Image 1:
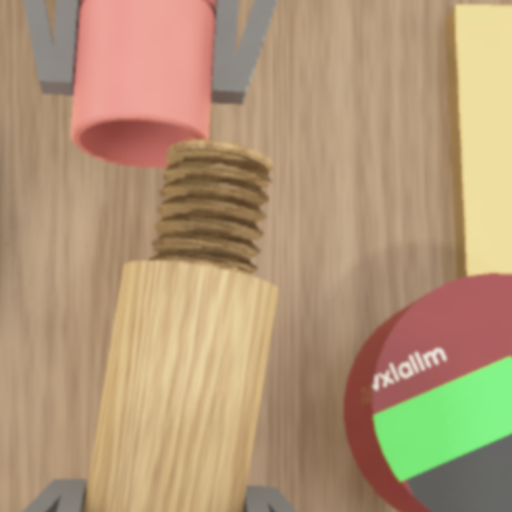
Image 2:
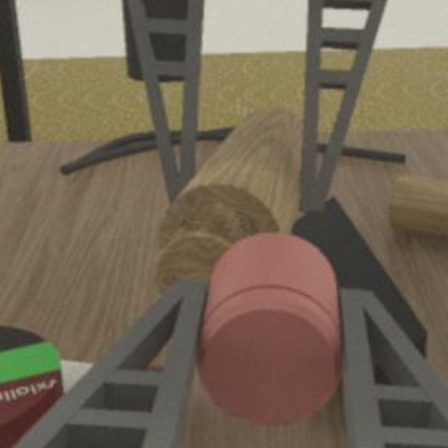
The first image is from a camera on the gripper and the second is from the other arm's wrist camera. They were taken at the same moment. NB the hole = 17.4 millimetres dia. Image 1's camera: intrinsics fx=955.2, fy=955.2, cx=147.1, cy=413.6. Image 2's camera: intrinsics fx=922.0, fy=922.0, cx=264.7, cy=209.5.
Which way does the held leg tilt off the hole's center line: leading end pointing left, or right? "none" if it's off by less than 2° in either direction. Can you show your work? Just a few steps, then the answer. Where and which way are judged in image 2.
Leading end at [200, 279]
50 mm back along its center line: [246, 197]
If it were straight, that would be at [223, 177]
The difference has a component of 25.2 px right
At about 4.74 px/mm, that's 25.2 / 4.74 = 5.3 mm
Its back end leans asin(5.3 / 50) = 6° that way, so its leading end points left
Answer: Left
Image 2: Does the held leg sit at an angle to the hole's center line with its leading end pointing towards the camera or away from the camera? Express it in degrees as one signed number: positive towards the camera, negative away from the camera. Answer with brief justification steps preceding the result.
Leading end at [200, 279]
50 mm back along its center line: [246, 197]
If it were straight, that would be at [223, 177]
The difference has a component of 16.2 px away from the camera
At about 4.45 px/mm, that's 16.2 / 4.45 = 3.6 mm
Its back end leans asin(3.6 / 50) = 4° that way, so its leading end points towards the camera
Answer: +4
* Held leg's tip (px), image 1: [220, 156]
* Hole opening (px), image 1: [139, 144]
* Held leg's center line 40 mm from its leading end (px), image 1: [175, 430]
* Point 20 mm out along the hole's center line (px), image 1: [130, 279]
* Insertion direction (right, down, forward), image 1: [0.06, -0.99, 0.10]
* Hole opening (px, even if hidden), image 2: [273, 289]
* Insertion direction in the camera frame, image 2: [-0.03, 0.36, -0.93]
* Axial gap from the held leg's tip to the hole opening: 1.3 mm
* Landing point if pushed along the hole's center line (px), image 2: [199, 283]
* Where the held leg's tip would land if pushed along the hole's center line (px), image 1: [221, 147]
